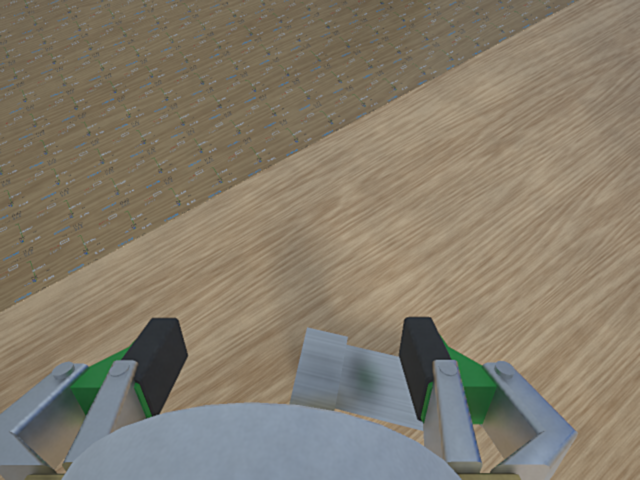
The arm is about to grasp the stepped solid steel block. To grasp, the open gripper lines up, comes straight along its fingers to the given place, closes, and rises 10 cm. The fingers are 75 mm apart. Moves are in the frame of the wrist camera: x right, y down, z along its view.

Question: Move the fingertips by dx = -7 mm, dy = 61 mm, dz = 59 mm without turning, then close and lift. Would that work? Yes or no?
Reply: No
